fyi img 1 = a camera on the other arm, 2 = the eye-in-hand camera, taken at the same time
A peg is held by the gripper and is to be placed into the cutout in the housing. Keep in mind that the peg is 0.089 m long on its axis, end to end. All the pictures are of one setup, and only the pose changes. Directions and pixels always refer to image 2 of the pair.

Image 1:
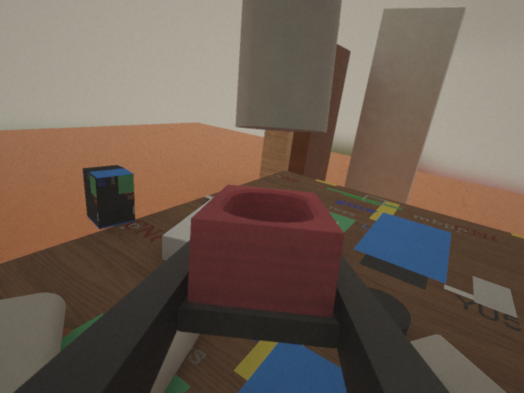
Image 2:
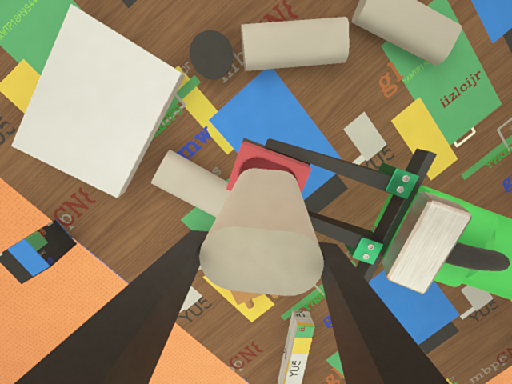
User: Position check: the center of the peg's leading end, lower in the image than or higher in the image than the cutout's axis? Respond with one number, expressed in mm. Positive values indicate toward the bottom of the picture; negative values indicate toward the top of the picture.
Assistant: 0
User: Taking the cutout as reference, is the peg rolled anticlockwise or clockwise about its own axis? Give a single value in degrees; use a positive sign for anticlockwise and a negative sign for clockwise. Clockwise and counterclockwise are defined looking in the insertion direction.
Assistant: 15
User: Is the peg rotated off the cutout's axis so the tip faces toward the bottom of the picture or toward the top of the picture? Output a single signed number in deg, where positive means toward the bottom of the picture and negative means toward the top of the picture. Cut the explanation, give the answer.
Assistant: -1
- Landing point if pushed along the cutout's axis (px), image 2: [267, 179]

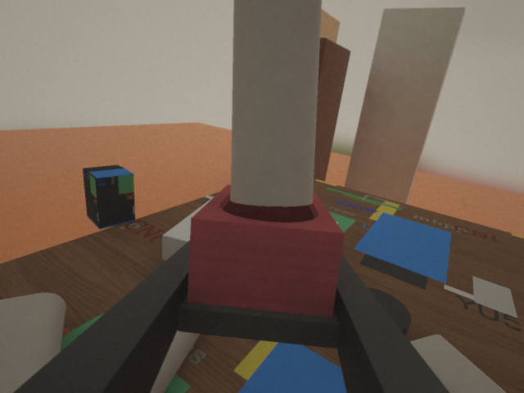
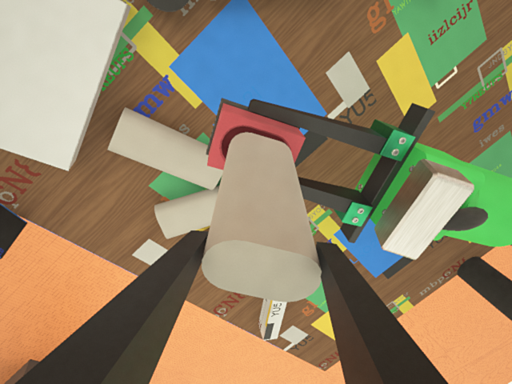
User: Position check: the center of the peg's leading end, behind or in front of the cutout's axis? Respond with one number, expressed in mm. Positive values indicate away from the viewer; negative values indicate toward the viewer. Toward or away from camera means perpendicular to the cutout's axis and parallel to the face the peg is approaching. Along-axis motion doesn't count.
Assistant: 1
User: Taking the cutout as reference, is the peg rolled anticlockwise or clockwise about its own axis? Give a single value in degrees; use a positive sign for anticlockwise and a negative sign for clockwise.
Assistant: 2
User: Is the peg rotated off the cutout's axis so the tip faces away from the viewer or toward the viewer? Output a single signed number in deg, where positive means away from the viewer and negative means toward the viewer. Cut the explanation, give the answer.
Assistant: 0
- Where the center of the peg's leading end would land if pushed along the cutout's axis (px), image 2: [260, 152]

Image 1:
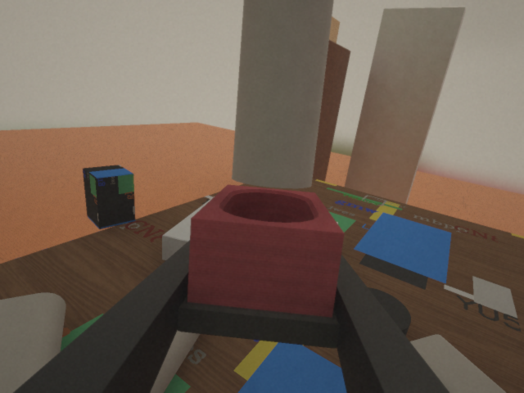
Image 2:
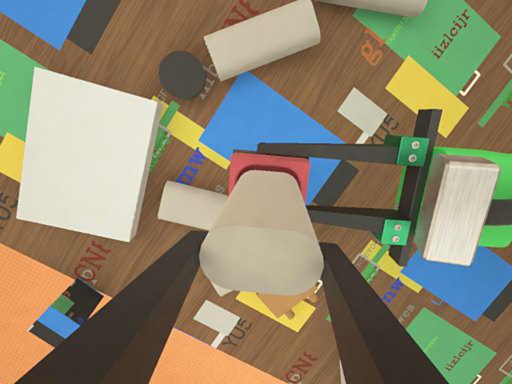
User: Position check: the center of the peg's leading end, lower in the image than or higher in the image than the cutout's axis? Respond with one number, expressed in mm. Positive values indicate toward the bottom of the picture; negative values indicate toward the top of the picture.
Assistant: 0
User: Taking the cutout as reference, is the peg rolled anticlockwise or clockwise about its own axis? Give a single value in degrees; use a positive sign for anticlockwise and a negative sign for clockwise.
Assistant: 0
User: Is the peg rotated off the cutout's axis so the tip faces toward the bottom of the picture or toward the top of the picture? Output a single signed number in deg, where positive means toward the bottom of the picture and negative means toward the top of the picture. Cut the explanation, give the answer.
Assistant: 0
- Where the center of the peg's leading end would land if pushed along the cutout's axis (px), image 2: [267, 185]
